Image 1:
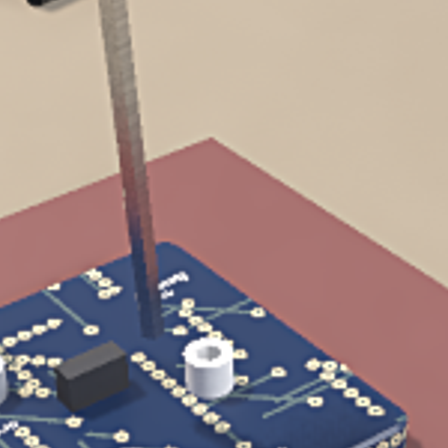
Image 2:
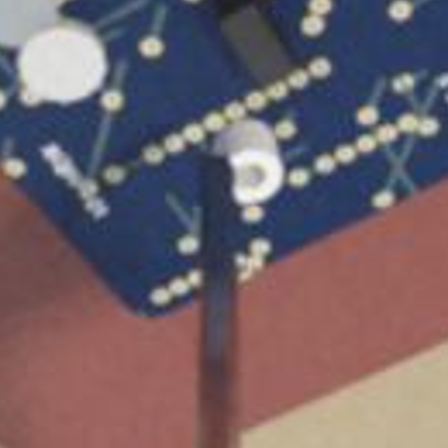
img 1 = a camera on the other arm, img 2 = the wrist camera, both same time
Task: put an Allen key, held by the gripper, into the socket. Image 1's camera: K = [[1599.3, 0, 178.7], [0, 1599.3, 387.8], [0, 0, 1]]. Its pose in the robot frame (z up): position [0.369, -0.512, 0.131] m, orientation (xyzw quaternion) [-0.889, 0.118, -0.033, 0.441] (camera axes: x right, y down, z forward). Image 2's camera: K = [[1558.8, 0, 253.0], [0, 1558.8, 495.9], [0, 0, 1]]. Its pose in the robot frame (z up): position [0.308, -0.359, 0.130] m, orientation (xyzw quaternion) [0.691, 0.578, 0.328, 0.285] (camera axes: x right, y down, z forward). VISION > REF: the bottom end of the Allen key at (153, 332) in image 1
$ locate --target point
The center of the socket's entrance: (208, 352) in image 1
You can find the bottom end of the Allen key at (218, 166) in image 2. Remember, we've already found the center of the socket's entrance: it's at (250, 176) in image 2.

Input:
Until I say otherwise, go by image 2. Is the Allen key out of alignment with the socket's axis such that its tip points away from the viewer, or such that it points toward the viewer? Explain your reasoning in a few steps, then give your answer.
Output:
Tip at (218, 166)
30 mm back along its center line: (219, 404)
If it were straight, that would be at (261, 414)
The difference has a component of 16.2 px toward the viewer
At about 8.65 px/mm, that's 16.2 / 8.65 = 1.9 mm
Its tail end leans asin(1.9 / 30) = 4° that way, so its tip points away from the viewer
Answer: Away
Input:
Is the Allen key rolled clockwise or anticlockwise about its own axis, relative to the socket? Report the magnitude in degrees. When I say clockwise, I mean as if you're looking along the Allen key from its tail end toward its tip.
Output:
Hard to tell from this view: probably between 20° clockwise and 8° anticlockwise. I'd look again from closer, or from another side.
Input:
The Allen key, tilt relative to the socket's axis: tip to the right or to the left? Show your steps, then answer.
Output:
Tip at (218, 166)
30 mm back along its center line: (219, 404)
If it were straight, that would be at (261, 414)
The difference has a component of 39.2 px to the left
At about 12.95 px/mm, that's 39.2 / 12.95 = 3.0 mm
Its tail end leans asin(3.0 / 30) = 6° that way, so its tip points to the right
Answer: Right
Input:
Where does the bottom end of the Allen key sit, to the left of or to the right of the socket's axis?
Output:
Left
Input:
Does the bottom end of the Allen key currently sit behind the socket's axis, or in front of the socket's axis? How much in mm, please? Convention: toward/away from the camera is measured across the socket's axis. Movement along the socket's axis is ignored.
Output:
In front, 7.4 mm
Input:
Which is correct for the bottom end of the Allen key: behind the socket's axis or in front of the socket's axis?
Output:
In front
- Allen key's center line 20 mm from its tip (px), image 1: (136, 198)
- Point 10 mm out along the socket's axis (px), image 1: (205, 286)
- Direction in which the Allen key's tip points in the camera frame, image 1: [0.08, 0.72, 0.69]
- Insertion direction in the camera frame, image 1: [0.05, 0.79, 0.61]
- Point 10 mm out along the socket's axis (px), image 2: (263, 247)
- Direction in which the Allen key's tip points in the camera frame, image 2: [-0.02, -0.75, 0.66]
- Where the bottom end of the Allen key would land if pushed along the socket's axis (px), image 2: (210, 120)
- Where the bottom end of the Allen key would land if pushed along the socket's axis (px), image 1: (156, 376)
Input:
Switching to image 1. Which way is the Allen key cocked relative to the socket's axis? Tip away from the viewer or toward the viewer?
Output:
Away
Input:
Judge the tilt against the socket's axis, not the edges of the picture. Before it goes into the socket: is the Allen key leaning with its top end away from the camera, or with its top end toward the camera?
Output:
toward
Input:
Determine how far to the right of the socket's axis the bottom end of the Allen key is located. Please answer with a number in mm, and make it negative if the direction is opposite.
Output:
-6.6
